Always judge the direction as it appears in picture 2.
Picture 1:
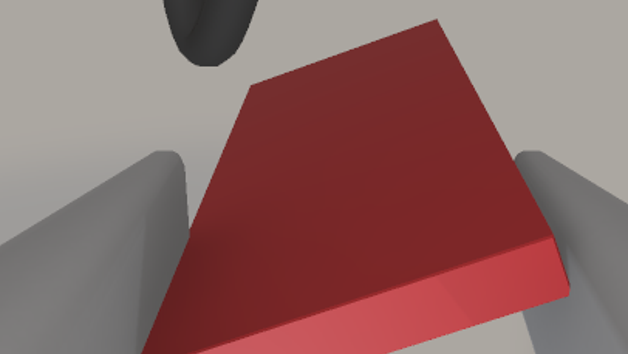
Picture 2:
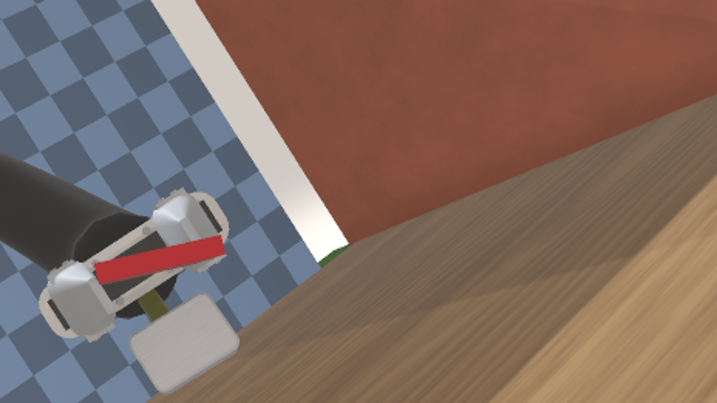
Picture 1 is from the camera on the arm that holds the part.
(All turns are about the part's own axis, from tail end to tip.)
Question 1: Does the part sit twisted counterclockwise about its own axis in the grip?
no
